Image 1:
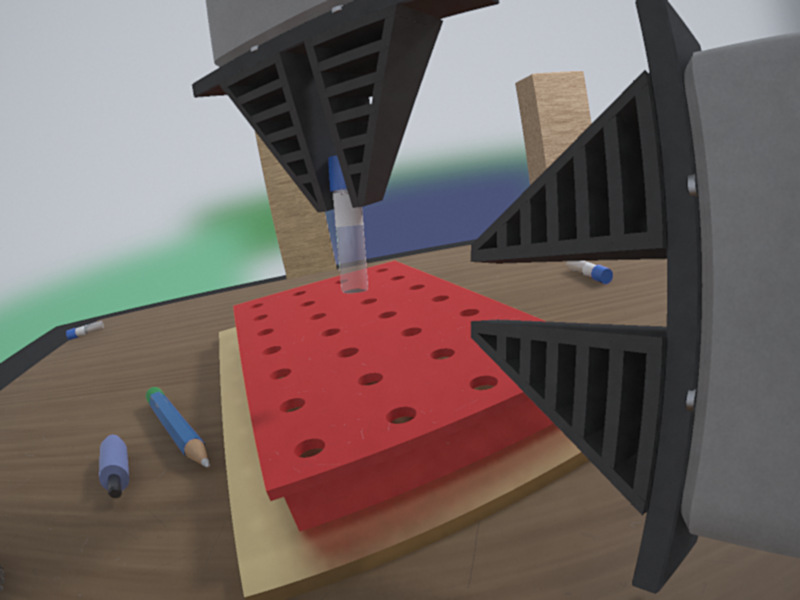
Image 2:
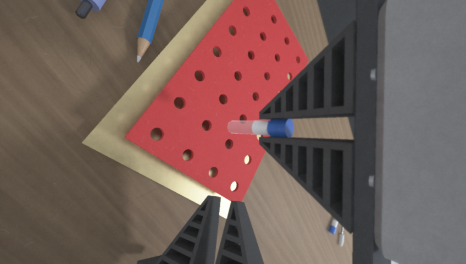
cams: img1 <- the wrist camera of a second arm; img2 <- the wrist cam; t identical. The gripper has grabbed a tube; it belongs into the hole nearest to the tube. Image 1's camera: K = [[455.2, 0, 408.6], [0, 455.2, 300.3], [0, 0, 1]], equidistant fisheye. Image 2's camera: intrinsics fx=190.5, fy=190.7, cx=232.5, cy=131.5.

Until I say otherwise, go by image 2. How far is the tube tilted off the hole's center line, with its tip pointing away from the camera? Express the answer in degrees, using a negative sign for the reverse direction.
-10

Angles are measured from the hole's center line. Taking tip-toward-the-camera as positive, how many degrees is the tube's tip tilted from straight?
10 degrees

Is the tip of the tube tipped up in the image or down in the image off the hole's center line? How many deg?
1° up

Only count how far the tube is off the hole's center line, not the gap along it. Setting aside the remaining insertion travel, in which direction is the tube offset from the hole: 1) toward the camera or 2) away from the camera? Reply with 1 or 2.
2

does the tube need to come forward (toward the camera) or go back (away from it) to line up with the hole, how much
forward, 1 mm

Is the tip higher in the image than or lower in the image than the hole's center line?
lower

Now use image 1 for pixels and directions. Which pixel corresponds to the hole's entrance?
(370, 379)

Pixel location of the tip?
(355, 291)

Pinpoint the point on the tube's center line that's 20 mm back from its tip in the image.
(349, 227)

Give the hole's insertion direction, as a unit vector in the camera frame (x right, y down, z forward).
[0.17, 0.94, 0.31]

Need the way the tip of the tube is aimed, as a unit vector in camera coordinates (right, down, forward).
[0.07, 0.98, 0.18]

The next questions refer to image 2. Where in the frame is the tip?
(231, 127)

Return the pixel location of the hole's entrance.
(206, 125)

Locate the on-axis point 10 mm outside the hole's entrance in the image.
(213, 125)

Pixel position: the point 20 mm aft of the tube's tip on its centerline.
(255, 127)

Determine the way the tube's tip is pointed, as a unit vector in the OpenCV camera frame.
[-0.74, -0.03, 0.67]

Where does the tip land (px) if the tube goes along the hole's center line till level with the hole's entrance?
(207, 127)

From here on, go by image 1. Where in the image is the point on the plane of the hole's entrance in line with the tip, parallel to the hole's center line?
(374, 378)
